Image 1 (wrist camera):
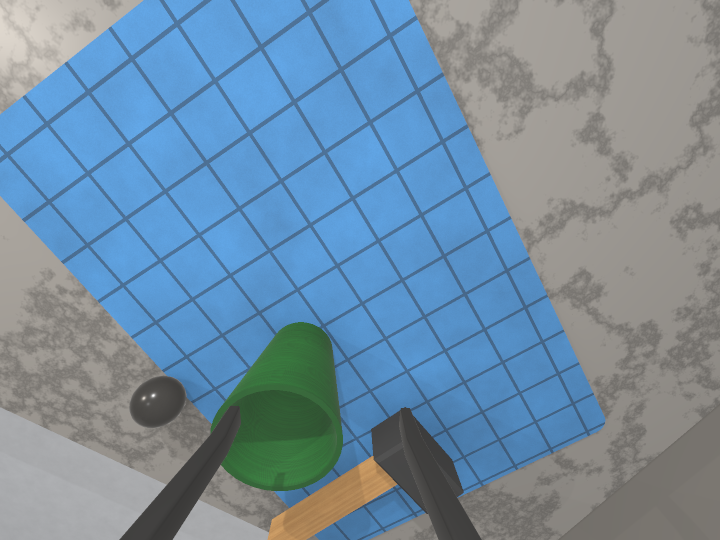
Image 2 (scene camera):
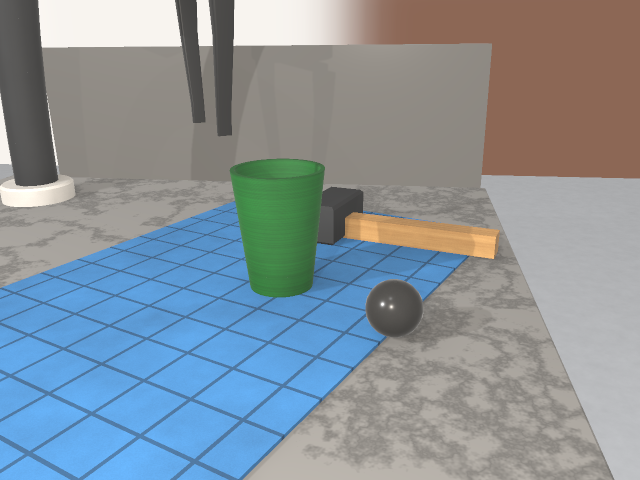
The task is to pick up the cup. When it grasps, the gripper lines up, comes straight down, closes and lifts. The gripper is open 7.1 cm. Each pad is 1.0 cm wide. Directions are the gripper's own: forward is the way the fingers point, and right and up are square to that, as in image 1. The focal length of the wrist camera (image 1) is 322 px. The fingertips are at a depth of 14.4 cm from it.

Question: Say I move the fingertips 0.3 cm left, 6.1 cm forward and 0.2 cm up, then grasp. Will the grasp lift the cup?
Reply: No.
